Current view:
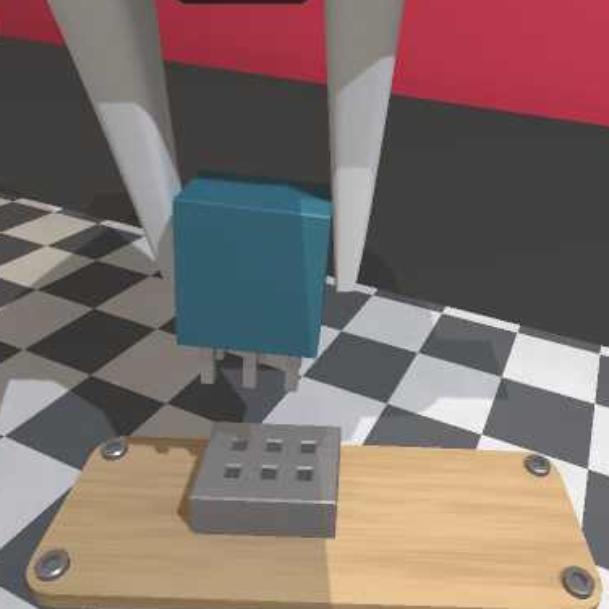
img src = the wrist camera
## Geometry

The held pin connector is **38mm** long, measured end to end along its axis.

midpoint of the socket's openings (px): (271, 458)
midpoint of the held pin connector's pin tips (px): (253, 371)
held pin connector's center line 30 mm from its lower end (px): (259, 234)
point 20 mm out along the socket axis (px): (268, 390)
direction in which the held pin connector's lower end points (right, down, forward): [-0.12, 0.89, 0.44]
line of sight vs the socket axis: 44°
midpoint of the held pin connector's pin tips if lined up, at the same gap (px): (267, 361)
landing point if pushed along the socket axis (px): (258, 470)

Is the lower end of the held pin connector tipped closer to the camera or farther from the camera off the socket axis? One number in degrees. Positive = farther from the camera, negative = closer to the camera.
-1

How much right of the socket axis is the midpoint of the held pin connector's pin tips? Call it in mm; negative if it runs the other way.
-2.8

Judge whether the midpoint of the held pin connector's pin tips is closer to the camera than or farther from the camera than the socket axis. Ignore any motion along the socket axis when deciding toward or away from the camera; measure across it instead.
closer

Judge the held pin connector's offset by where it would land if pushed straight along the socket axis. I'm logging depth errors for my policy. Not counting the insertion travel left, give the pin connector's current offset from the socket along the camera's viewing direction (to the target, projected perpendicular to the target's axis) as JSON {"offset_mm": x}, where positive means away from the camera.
{"offset_mm": -3.1}

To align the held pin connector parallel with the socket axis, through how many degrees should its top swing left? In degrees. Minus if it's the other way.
4

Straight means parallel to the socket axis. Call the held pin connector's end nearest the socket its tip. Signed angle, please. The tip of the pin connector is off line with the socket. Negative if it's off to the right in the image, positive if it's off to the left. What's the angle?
4°
